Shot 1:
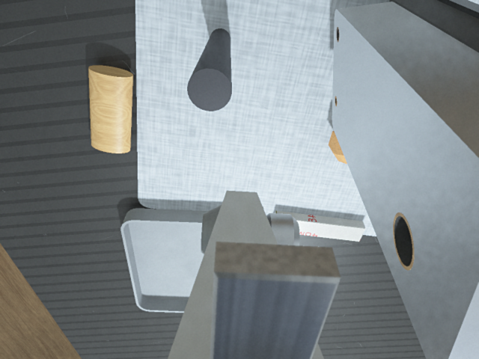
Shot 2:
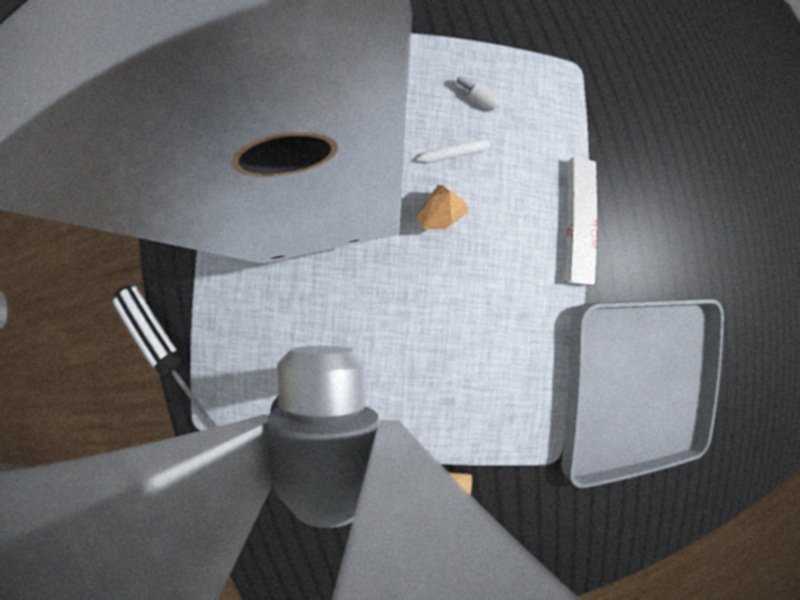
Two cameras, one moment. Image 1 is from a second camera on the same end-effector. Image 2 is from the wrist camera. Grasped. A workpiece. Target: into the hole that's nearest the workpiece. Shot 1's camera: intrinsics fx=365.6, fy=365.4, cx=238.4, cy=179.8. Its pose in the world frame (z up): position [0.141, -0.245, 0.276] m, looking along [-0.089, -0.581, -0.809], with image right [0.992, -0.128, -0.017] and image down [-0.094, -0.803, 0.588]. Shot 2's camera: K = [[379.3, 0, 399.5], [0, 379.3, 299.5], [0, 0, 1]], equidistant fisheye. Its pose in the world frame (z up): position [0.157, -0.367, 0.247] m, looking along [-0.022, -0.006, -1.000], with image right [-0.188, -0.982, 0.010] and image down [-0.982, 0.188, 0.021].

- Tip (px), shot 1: (296, 237)
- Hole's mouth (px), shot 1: (402, 240)
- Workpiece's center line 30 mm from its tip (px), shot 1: (220, 233)
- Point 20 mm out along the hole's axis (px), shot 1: (348, 245)
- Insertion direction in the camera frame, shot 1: [0.99, -0.09, -0.09]
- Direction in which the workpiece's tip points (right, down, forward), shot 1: [1.00, 0.06, 0.04]
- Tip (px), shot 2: (321, 349)
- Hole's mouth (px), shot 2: (284, 156)
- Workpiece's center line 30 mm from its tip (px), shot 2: (326, 482)
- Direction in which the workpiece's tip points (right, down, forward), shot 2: [0.01, -1.00, 0.00]
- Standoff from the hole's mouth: 39.1 mm
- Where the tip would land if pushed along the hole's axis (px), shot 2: (290, 166)
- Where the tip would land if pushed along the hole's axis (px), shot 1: (398, 229)
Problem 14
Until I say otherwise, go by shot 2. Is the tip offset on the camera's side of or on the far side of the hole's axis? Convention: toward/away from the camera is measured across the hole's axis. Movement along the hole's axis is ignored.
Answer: Far side
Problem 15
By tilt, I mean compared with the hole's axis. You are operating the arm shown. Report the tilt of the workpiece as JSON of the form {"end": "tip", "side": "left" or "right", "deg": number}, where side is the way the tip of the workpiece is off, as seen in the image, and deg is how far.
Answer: {"end": "tip", "side": "right", "deg": 11}
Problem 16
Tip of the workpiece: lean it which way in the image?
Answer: Left
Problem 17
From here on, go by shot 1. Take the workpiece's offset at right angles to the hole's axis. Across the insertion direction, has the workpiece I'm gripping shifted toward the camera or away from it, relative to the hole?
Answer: It has shifted away from the camera.
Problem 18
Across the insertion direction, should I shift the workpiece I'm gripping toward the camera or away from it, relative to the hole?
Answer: I should shift it toward the camera.
